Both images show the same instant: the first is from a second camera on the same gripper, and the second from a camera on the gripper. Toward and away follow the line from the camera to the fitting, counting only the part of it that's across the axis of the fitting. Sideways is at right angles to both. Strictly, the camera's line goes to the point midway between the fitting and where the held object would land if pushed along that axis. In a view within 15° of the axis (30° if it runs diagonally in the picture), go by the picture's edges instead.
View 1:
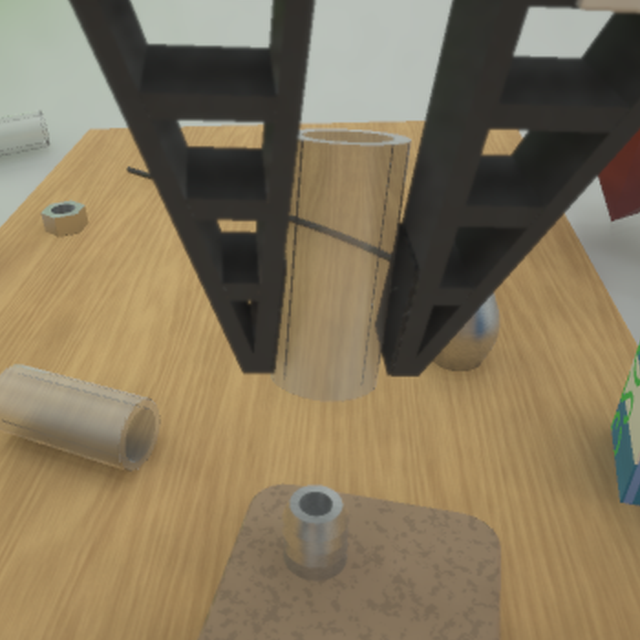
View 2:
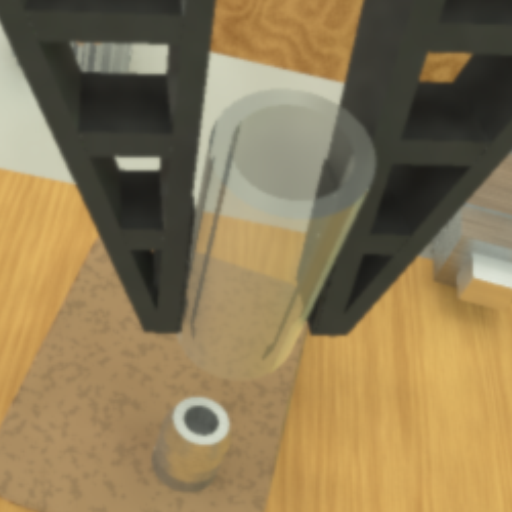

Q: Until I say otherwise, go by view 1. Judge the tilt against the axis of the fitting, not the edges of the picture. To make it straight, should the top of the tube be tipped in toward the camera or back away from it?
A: It should be tipped 11.2 degrees in toward the camera.
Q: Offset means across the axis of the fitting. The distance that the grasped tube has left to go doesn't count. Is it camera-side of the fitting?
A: No.
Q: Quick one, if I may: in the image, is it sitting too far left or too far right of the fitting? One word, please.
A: right
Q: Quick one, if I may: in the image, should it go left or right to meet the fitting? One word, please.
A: left
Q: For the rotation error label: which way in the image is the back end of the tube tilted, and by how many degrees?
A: Right, 4.2°
